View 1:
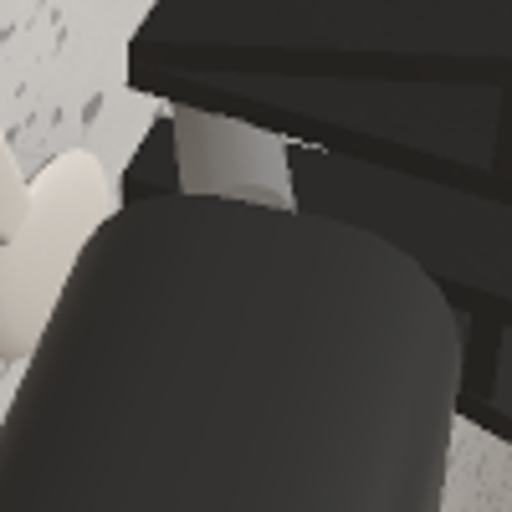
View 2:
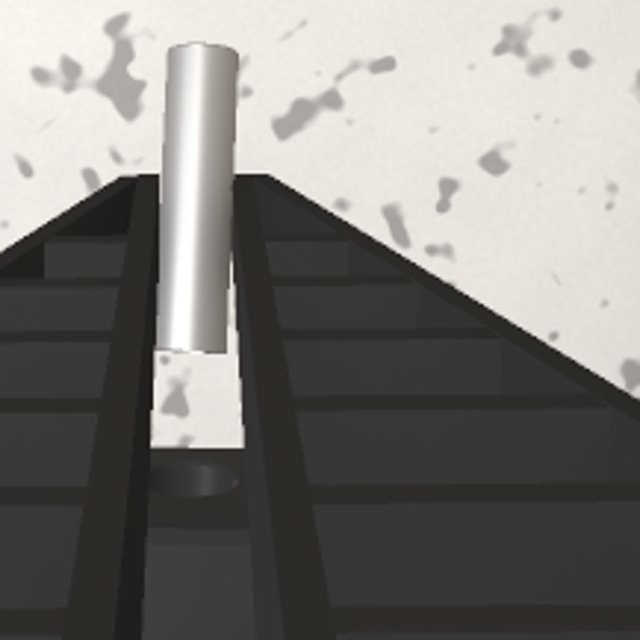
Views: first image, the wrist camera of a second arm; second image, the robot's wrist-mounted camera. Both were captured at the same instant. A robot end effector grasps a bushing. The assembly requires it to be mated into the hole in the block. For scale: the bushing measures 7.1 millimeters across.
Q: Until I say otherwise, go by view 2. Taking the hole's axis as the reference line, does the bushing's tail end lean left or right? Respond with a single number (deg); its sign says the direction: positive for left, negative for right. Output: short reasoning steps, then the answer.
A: Leading end at (189, 351)
20 mm back along its center line: (198, 147)
If it were straight, that would be at (192, 147)
The difference has a component of 6.1 px right
At about 10.34 px/mm, that's 6.1 / 10.34 = 0.6 mm
Its tail end leans asin(0.6 / 20) = 2° that way, so its leading end points left
Answer: -2

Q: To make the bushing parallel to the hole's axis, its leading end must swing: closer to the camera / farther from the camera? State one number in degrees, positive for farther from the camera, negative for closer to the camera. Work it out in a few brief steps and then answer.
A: If it were straight, the bushing would be seen about 74° from end-on
It's seen about 92° from end-on
Its tail end leans 92 - 74 = 18° farther from the camera, so its leading end points closer to the camera
Answer: 18

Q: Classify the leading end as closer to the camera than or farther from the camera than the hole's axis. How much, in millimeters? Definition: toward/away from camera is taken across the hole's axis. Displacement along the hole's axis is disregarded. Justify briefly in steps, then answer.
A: View 2: leading end at (189, 351), hole at (188, 477)
View 1: leading end at (242, 230), hole at (228, 358)
Let g be the gap along the axis, d the offset away from view 2's camera, and s the offset to the right in view 2
s ≈ -0.1 mm
In view 2 it looks 11.9 mm out along the axis: 0.94 g + 0.35 d = 11.9
In view 1 it looks -1.8 mm across the axis (right is positive): -0.98 d + 0.19 s = -1.8
Solving: g = 12.0 mm, d = 1.8 mm
Answer: farther, 1.8 mm
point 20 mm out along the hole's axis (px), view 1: (295, 164)
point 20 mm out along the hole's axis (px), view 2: (191, 275)
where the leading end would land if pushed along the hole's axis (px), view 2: (188, 471)
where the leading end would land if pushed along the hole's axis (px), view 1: (199, 351)

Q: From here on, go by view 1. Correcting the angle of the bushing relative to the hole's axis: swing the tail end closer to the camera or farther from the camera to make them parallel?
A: closer
